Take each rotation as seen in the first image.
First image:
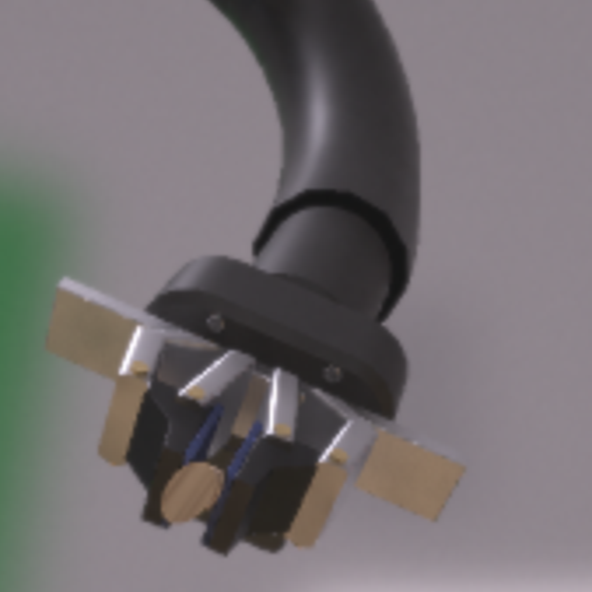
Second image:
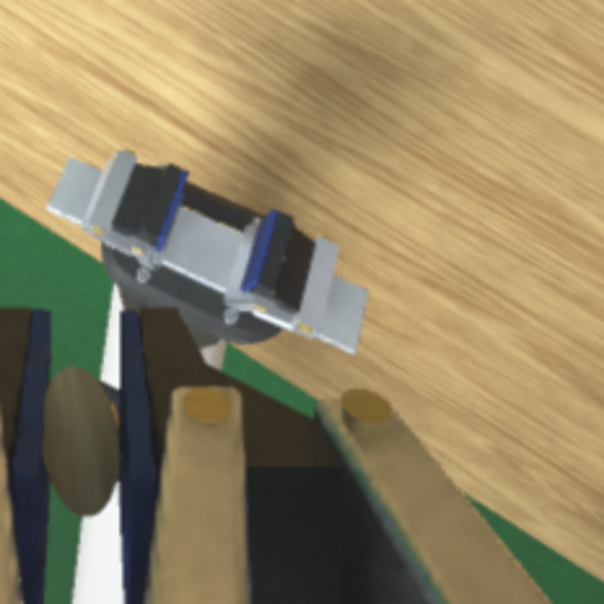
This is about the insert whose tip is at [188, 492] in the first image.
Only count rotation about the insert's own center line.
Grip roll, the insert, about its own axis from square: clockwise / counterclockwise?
Clockwise
